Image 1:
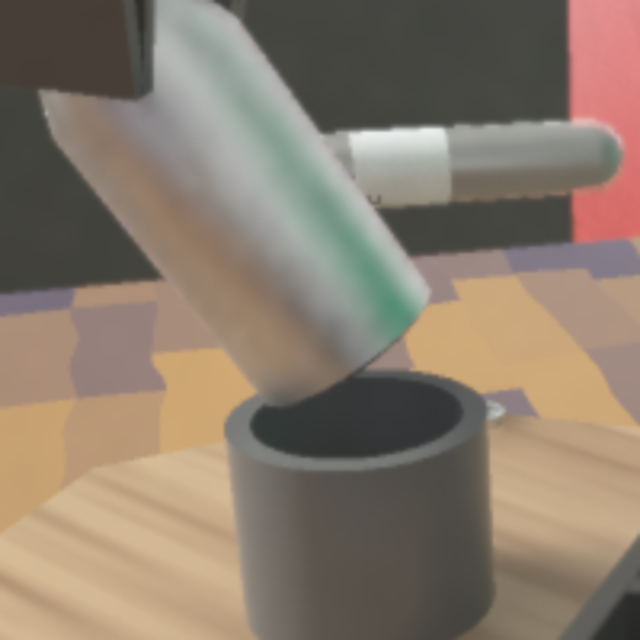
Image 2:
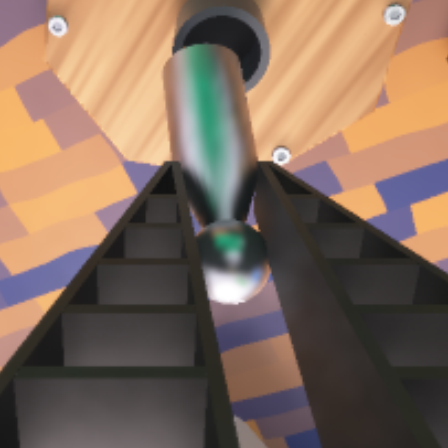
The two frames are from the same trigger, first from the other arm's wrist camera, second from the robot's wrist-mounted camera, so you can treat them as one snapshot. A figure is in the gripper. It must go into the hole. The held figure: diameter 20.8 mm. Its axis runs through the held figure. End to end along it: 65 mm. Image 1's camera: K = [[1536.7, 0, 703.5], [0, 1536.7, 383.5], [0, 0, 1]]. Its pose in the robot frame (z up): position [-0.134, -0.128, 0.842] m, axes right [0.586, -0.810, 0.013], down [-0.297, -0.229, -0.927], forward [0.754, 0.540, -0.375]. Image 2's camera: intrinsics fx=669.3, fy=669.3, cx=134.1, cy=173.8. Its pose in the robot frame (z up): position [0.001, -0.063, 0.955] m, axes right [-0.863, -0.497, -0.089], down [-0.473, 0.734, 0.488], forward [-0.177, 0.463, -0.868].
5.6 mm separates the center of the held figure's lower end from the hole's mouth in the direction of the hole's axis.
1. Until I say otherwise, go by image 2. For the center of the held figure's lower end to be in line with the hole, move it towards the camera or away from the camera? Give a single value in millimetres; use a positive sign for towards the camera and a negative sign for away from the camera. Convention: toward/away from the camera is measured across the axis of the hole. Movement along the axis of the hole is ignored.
2
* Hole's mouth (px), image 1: (357, 415)
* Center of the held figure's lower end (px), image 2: (200, 68)
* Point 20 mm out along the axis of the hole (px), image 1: (343, 228)
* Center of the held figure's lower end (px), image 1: (349, 346)
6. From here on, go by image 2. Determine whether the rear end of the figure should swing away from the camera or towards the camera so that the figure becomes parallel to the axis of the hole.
Towards
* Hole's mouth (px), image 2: (220, 54)
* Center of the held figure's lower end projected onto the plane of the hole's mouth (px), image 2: (200, 61)
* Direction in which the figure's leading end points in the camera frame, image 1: [0.50, 0.77, 0.41]
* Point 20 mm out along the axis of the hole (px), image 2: (222, 81)
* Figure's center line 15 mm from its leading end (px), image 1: (262, 231)
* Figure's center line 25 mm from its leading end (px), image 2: (212, 147)
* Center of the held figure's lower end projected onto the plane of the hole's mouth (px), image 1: (353, 395)
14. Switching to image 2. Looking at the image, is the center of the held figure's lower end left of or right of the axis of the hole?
Left
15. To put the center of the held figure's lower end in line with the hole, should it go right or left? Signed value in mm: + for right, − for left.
5
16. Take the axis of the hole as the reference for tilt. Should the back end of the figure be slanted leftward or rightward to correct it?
It should be slanted leftward.
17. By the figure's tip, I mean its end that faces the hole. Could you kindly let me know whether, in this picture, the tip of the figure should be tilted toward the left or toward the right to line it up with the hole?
The tip should be tilted toward the right.
